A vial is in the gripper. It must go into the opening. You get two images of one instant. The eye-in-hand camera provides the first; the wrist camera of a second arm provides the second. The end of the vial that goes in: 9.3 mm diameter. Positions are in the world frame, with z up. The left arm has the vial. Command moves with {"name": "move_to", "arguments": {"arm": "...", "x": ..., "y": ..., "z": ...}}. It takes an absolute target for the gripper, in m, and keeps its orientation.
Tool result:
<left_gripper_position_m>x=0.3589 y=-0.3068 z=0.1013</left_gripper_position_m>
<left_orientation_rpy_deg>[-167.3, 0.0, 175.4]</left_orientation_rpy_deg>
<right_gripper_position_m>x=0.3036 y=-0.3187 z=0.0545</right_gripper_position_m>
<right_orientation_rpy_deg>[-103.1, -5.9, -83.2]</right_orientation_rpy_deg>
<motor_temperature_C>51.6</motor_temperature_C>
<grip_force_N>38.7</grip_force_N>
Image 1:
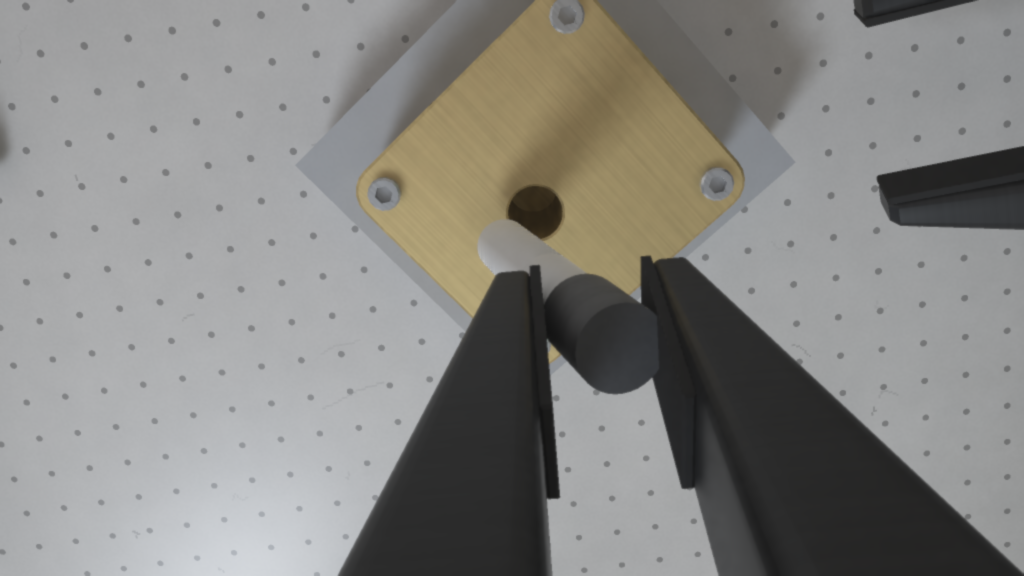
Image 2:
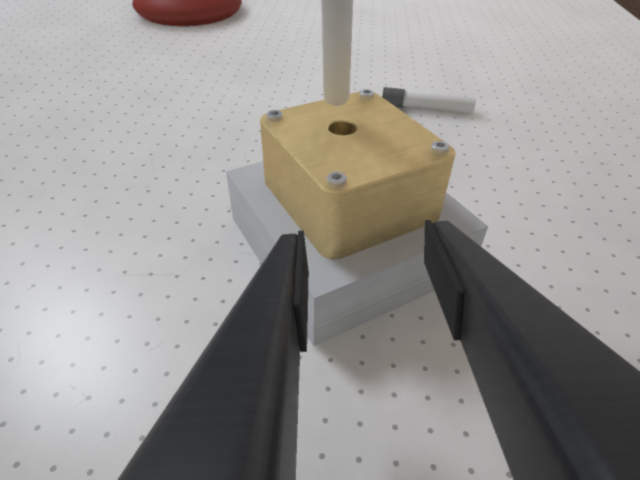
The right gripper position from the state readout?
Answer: x=0.3036 y=-0.3187 z=0.0545
